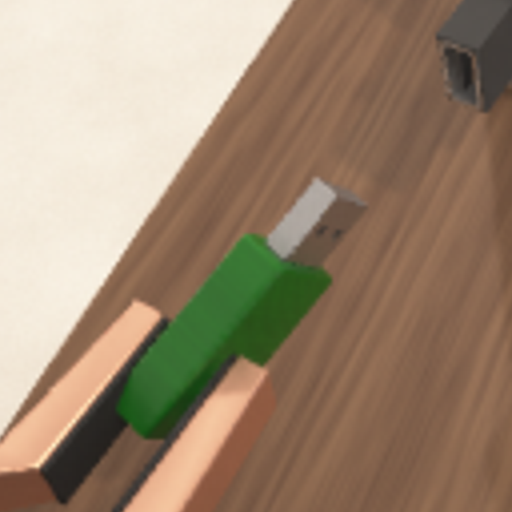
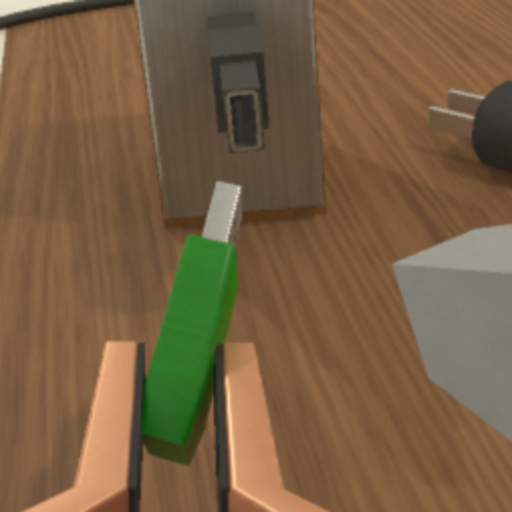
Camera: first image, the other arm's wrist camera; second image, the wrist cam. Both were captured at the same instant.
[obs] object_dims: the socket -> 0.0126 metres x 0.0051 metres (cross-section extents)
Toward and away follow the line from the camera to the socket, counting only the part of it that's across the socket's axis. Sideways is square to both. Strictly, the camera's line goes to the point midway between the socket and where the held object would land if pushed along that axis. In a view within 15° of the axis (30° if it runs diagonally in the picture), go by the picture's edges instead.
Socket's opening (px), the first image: (461, 76)
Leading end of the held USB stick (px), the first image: (343, 192)
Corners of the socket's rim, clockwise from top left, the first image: (443, 44), (471, 54), (478, 106), (451, 96)
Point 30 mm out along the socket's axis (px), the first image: (358, 215)
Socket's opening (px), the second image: (244, 121)
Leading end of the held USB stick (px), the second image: (230, 197)
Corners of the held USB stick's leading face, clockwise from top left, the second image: (216, 179), (241, 185), (242, 214), (219, 209)
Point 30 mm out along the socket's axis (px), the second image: (255, 203)
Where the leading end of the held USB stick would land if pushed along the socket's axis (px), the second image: (223, 123)
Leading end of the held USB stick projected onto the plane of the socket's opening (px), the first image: (438, 68)
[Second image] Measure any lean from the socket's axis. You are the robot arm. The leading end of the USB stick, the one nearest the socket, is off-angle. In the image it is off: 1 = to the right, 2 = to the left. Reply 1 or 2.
1
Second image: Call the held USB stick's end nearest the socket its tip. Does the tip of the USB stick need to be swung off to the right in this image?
No.
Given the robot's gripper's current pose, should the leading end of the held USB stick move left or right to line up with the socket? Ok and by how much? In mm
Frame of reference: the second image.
Right, 4.4 mm
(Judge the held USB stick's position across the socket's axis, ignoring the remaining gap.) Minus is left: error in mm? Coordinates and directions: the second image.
-4.4 mm
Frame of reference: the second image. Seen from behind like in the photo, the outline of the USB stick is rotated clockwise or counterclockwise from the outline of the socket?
clockwise
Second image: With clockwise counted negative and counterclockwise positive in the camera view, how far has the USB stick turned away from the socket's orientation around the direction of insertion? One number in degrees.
-6°
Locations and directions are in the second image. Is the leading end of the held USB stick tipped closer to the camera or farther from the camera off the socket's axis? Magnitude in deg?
Closer, 30 degrees
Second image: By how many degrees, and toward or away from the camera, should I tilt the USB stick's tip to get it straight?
30 degrees, away from the camera.
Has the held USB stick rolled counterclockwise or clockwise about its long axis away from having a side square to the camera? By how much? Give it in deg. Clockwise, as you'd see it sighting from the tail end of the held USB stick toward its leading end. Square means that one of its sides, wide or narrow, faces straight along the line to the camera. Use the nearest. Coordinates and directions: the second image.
Counterclockwise, 8 degrees
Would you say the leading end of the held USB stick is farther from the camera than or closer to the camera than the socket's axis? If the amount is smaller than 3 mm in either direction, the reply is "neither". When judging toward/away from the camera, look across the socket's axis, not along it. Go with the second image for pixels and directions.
neither
